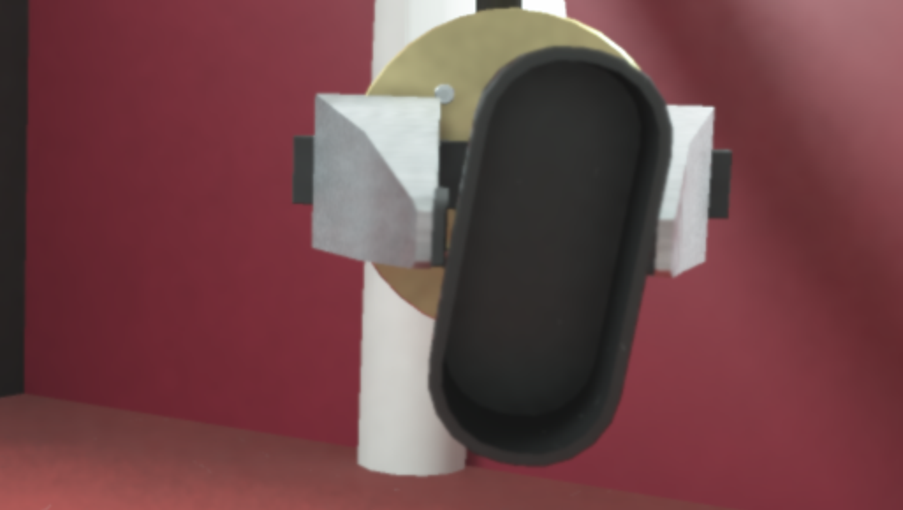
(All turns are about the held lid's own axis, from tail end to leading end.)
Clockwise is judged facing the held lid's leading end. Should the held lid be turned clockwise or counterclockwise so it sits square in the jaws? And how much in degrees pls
8.6° counterclockwise
